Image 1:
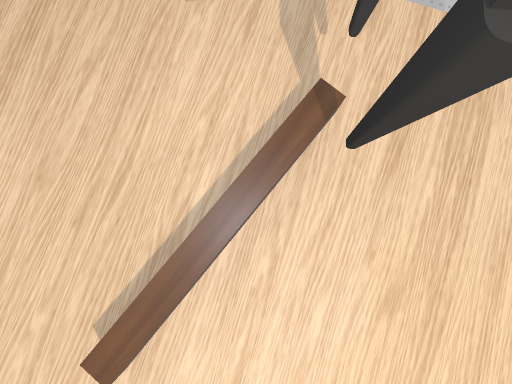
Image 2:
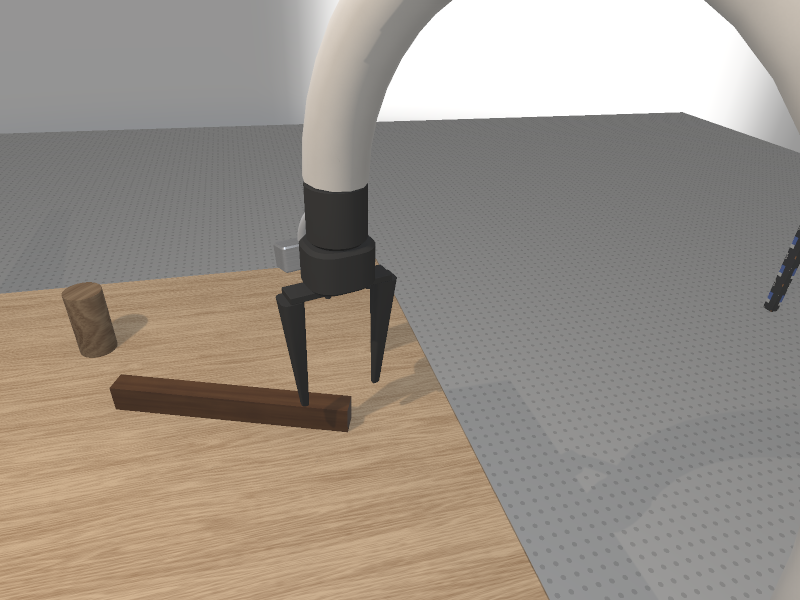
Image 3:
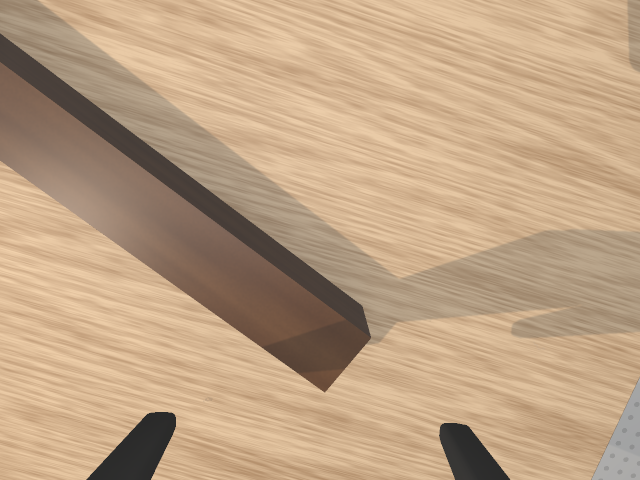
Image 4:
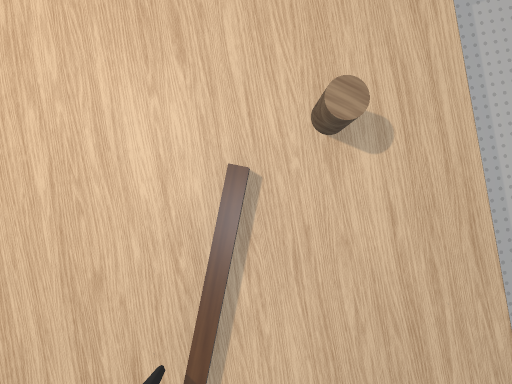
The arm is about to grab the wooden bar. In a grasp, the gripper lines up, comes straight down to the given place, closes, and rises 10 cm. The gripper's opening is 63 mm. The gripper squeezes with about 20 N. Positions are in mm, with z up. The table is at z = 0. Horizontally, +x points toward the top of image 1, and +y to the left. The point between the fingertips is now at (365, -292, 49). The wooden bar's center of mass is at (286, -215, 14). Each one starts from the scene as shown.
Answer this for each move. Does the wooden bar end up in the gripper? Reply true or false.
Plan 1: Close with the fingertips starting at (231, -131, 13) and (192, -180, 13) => true
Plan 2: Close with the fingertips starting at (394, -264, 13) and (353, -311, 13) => true
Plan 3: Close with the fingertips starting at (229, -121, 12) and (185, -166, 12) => true
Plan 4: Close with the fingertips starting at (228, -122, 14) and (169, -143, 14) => false
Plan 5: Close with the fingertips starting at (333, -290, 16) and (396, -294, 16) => false
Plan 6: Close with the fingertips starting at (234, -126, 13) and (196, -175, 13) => true
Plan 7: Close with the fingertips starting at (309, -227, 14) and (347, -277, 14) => false
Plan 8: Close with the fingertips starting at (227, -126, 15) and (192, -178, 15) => true
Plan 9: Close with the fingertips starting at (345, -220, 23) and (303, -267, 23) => true
